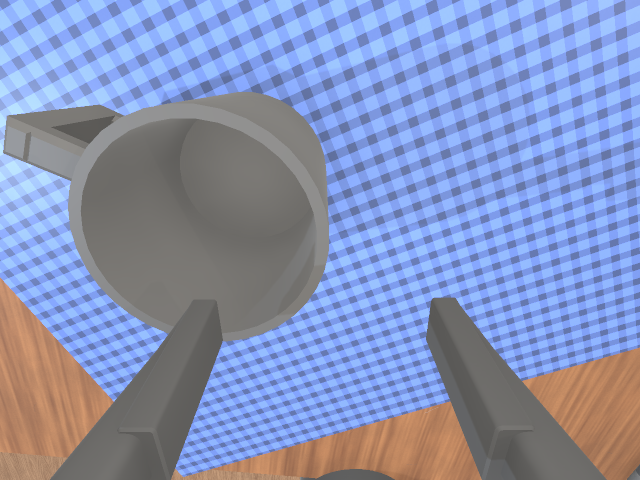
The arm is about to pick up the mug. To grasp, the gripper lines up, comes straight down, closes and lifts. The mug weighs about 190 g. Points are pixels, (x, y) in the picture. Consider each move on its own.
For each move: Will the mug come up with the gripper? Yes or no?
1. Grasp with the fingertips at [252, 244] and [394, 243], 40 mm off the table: Yes
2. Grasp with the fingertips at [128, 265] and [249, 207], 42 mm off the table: Yes
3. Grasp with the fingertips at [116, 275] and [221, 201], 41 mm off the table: Yes
